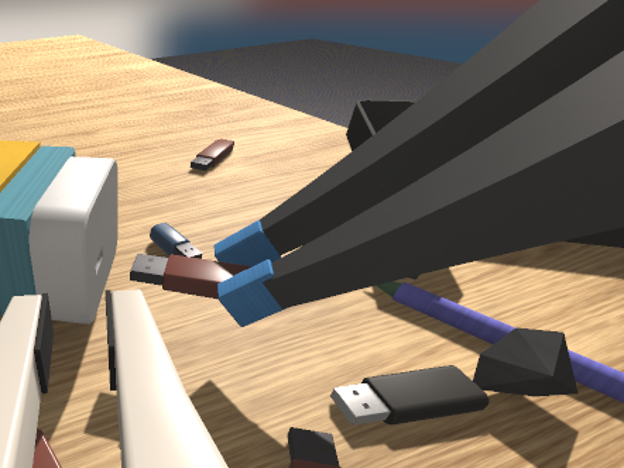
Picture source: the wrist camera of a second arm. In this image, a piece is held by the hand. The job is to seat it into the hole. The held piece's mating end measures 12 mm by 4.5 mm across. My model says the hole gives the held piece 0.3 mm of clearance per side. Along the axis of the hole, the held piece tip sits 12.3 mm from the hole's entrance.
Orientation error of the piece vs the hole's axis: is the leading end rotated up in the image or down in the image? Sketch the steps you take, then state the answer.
Leading end at (133, 266)
30 mm back along its center line: (216, 279)
If it were straight, that would be at (217, 274)
The difference has a component of 5.3 px down in the image
At about 2.82 px/mm, that's 5.3 / 2.82 = 1.9 mm
Its back end leans asin(1.9 / 30) = 4° that way, so its leading end points up in the image
Answer: Up
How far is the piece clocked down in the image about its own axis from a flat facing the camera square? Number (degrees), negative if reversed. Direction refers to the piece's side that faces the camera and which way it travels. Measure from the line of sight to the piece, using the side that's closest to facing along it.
35
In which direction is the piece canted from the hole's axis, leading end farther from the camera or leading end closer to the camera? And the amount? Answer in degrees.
3 degrees farther
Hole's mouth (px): (99, 260)
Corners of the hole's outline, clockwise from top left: (102, 245), (102, 256), (95, 275), (95, 264)
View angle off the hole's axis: 79 degrees
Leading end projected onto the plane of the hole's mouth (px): (101, 263)
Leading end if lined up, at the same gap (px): (132, 263)
